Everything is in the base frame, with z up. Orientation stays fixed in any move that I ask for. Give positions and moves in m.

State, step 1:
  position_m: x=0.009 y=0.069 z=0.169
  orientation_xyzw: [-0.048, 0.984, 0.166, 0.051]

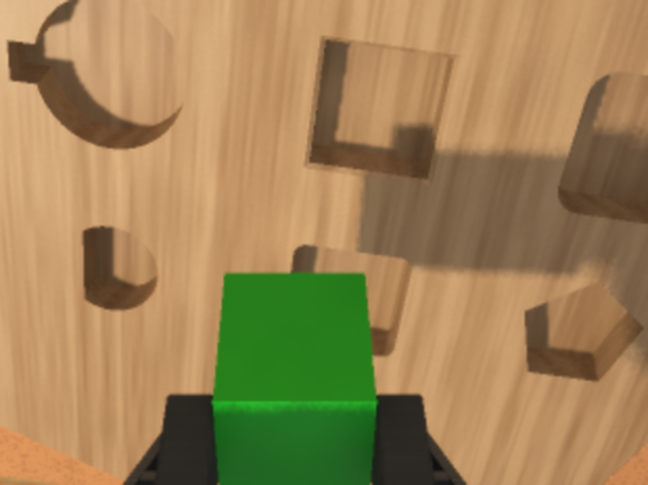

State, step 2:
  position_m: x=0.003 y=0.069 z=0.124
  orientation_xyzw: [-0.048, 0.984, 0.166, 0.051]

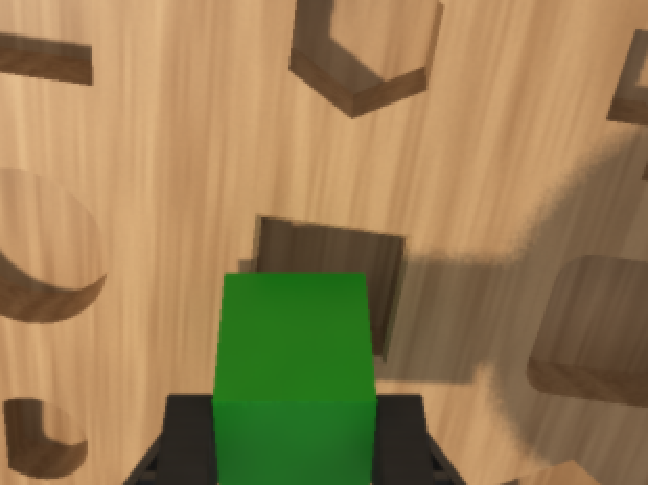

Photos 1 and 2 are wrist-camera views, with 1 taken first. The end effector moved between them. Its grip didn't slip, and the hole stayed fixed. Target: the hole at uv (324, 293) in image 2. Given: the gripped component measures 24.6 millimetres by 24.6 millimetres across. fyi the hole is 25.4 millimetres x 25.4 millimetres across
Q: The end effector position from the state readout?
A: x=0.003 y=0.069 z=0.124
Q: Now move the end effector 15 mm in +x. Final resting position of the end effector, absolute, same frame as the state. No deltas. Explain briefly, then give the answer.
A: Now at x=0.003 y=0.069 z=0.124
Move by x=0.015 y=0.000 z=0.000
x: 0.003 + 0.015 = 0.018
y: 0.069 + 0.000 = 0.069
z: 0.124 + 0.000 = 0.124
Answer: x=0.018 y=0.069 z=0.124
